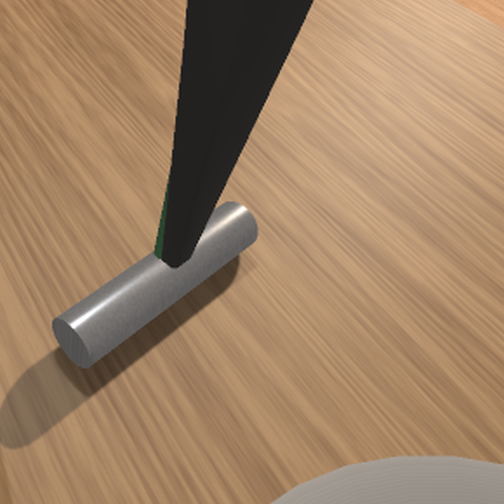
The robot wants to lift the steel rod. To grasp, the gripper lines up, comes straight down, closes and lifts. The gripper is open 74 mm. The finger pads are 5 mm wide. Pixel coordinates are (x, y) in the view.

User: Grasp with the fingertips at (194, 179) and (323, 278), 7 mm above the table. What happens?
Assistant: The fingers miss it, and close on air.
